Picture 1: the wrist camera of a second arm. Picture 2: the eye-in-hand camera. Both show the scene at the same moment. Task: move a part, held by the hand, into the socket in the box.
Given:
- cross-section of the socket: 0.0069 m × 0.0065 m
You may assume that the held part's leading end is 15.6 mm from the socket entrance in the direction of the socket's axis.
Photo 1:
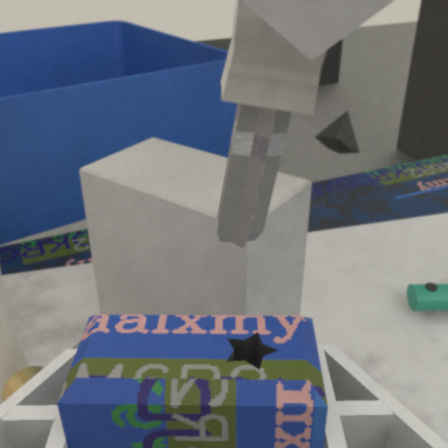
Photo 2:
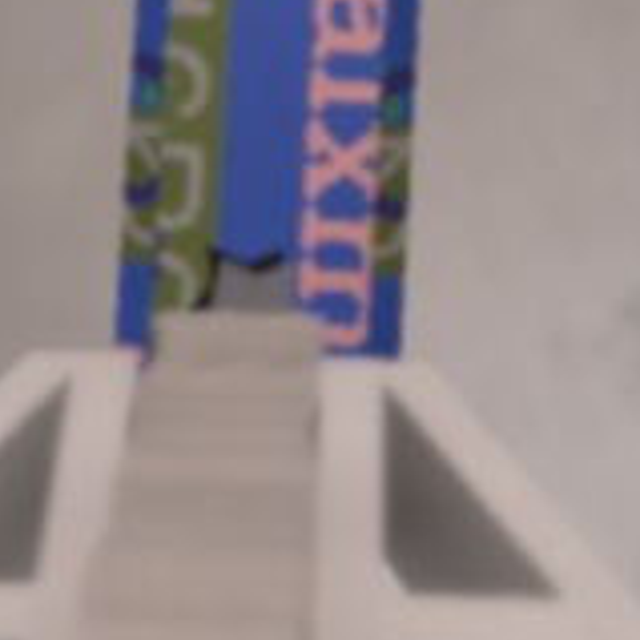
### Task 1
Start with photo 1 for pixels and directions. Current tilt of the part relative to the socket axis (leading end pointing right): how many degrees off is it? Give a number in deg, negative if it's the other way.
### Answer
-10.3
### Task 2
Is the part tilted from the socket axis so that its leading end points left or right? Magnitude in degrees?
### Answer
Left, 10.3°
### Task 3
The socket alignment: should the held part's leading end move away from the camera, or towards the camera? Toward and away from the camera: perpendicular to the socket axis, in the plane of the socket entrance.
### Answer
Towards
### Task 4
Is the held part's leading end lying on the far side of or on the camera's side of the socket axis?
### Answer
Far side
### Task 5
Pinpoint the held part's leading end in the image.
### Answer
(235, 237)
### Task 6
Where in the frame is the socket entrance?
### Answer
(249, 350)
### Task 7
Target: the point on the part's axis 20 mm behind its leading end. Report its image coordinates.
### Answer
(273, 55)
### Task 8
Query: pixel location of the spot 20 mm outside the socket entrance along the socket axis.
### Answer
(251, 206)
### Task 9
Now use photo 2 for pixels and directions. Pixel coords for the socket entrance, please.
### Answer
(243, 300)
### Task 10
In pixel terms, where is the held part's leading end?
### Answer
(258, 301)
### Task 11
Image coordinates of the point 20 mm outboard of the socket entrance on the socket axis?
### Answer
(230, 348)
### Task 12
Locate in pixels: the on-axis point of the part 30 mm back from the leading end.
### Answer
(219, 554)
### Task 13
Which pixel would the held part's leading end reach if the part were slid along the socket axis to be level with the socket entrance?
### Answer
(264, 269)
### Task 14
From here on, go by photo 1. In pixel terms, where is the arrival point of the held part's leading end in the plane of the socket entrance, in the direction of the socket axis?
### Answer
(236, 344)
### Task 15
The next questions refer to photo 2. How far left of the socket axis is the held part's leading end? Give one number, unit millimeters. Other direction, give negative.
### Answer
-1.2
